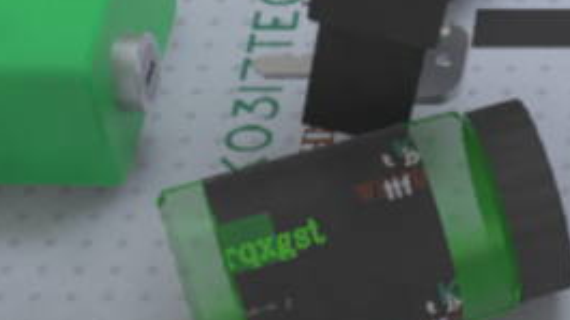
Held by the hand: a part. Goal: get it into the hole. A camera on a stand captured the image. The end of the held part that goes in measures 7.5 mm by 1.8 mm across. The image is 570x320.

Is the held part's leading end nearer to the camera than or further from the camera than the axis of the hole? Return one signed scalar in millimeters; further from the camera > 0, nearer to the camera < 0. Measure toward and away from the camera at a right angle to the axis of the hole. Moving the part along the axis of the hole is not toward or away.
2
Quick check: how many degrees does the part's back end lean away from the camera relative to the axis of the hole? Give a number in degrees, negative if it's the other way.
-3
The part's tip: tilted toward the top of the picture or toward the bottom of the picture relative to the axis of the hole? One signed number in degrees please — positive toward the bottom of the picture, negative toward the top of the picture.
1
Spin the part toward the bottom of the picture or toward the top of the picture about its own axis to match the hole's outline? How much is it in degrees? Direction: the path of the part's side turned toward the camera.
Hard to tell from this view: probably between 18° up and 13° down. A closer look or another angle would help.
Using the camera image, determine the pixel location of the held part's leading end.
(253, 65)
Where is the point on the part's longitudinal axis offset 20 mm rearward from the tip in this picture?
(339, 64)
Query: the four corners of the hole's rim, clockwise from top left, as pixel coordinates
(152, 57), (154, 64), (147, 87), (145, 81)
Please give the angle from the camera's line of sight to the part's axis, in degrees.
73
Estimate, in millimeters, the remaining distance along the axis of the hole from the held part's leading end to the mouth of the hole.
23 mm
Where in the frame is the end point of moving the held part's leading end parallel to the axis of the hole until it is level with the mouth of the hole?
(152, 63)
